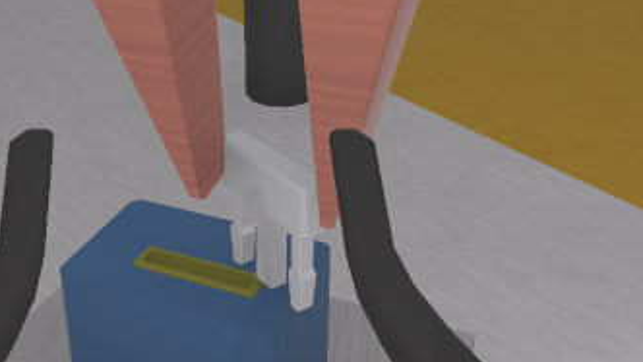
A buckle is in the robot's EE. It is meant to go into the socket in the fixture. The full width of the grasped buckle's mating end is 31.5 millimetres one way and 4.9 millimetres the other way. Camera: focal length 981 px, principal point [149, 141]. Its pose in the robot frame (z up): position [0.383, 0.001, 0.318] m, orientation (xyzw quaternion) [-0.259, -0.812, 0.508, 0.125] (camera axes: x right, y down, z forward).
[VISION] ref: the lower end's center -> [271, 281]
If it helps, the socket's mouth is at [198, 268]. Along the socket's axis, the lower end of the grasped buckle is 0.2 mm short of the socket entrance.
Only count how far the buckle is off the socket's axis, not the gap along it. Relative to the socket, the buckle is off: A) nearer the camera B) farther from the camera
A
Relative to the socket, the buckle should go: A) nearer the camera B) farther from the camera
B
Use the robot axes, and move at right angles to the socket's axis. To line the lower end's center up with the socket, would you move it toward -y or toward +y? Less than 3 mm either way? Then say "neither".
-y
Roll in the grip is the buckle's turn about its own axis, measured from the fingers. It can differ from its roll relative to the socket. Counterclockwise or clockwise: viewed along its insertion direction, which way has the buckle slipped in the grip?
It has slipped clockwise in the grip.
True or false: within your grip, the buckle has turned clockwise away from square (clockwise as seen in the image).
True
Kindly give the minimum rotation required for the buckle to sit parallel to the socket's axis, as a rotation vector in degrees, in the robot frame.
[0, 0, 0]
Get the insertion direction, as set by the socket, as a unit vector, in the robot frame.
[0.00, 0.00, -1.00]
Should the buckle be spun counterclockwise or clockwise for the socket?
Counterclockwise
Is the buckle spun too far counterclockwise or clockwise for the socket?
Clockwise
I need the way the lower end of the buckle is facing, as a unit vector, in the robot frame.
[0.00, 0.00, -1.00]
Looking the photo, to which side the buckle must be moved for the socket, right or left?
Left
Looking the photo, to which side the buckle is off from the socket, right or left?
Right
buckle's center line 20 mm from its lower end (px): [271, 216]
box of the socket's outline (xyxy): [141, 249, 258, 289]
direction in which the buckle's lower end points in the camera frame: [0.06, 0.89, 0.45]
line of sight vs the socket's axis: 55°
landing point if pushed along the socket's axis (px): [271, 282]
